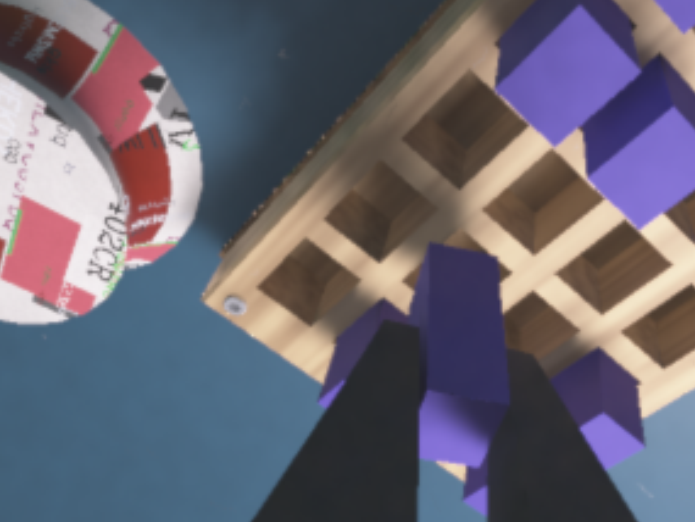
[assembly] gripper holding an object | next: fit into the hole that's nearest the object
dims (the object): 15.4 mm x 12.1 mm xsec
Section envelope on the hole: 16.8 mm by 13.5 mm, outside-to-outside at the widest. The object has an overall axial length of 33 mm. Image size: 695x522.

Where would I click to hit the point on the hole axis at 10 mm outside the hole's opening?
(451, 308)

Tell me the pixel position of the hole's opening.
(456, 276)

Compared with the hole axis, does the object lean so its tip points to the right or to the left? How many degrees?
left, 7°

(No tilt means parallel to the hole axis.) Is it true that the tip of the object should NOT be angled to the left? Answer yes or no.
yes

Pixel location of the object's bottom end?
(452, 282)

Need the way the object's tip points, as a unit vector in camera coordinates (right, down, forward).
[-0.01, -0.71, 0.70]

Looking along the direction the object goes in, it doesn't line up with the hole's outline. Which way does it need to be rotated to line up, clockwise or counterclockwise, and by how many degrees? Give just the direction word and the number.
clockwise 27

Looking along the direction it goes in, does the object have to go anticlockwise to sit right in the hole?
No

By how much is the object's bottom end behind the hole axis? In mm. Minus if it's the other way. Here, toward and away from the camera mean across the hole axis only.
-5

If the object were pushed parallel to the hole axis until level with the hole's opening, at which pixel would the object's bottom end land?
(456, 254)

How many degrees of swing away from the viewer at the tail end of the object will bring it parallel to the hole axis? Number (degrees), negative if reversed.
-5

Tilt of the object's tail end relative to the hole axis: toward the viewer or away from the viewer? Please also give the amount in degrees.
away, 5°

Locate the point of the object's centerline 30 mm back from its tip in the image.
(454, 413)

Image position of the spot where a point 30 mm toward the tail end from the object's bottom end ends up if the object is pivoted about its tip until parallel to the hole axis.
(433, 399)

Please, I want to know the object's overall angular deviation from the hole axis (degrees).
8°
